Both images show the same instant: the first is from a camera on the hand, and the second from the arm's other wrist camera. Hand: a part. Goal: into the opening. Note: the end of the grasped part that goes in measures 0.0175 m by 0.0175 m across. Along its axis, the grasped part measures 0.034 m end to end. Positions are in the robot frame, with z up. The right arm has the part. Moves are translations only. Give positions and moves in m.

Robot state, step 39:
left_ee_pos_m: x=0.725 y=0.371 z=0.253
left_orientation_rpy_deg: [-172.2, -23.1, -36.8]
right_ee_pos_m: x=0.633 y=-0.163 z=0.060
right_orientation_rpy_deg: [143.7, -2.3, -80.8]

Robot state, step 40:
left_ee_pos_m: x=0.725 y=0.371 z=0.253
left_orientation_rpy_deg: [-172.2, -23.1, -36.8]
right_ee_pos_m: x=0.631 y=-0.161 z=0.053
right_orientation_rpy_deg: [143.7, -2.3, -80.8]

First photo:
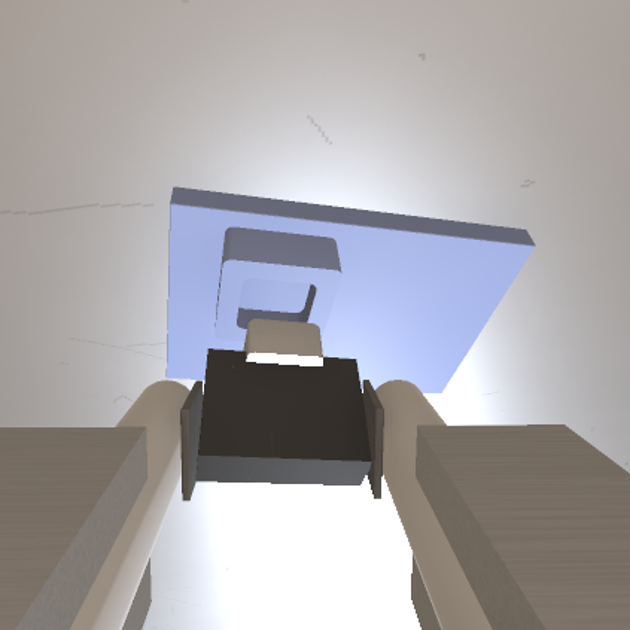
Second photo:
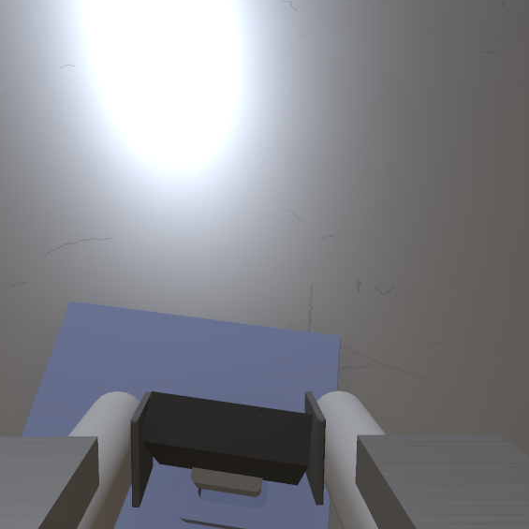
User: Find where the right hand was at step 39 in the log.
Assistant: x=0.633 y=-0.163 z=0.060

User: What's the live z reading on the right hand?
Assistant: 0.053 m
